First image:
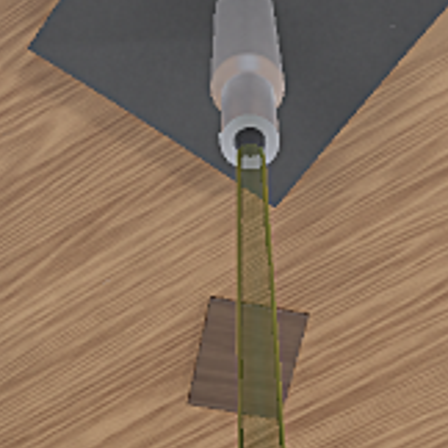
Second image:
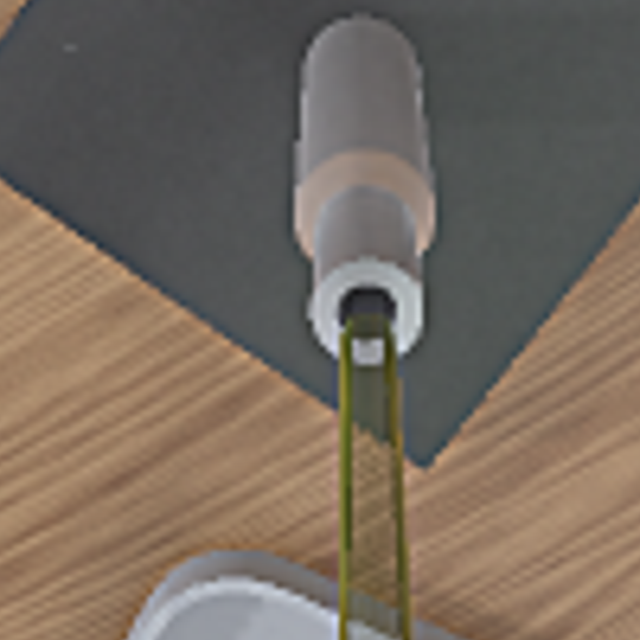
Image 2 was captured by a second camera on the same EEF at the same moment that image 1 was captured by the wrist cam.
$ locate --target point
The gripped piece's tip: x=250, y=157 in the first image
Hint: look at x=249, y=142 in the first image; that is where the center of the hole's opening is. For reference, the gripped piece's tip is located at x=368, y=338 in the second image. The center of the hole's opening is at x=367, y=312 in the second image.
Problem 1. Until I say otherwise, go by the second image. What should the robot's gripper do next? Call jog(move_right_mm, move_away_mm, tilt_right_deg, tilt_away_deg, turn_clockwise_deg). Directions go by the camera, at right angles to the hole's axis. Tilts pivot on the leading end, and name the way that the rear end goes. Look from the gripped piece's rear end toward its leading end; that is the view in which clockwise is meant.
jog(0.0, 0.0, 0, 0, 0)
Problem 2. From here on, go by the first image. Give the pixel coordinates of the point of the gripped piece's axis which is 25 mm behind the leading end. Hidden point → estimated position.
x=252, y=204
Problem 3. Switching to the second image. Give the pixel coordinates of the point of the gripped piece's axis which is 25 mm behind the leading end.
x=370, y=418
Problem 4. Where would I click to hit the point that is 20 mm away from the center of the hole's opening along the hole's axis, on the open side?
x=368, y=371
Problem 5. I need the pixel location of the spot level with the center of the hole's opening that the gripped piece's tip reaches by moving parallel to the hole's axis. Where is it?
x=367, y=312
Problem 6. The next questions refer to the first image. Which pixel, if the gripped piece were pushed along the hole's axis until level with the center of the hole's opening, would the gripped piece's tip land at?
x=249, y=142
